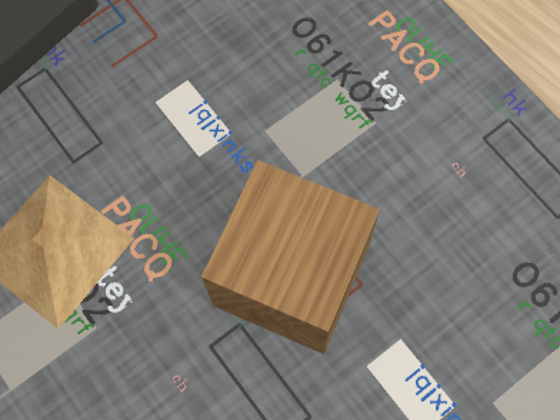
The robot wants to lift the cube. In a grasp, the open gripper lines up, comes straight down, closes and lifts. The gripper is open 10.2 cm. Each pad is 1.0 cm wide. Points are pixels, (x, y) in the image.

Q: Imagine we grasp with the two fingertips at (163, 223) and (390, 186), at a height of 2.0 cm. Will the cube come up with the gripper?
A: No.
